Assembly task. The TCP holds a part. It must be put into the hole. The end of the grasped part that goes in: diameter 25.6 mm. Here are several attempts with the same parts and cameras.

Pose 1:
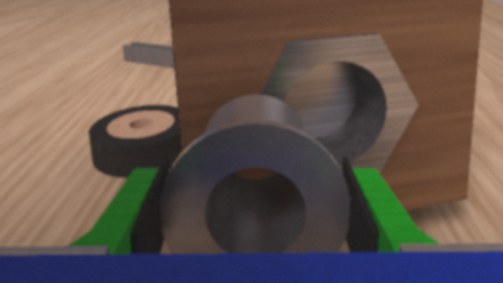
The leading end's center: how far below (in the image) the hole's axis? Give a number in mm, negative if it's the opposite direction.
3.1
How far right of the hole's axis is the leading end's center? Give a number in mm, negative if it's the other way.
-22.6

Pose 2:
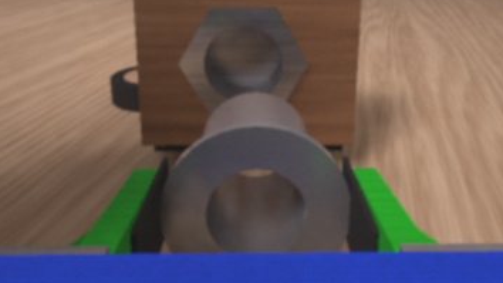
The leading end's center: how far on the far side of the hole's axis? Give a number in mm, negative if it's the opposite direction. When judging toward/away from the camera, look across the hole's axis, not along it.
0.7
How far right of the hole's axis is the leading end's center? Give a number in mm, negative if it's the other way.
4.7

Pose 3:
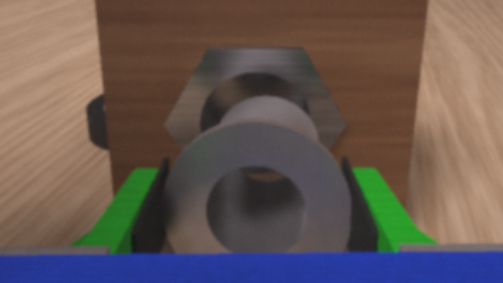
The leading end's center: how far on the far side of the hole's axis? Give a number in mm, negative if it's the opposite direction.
0.2
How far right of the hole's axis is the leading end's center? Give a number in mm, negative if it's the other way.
2.7
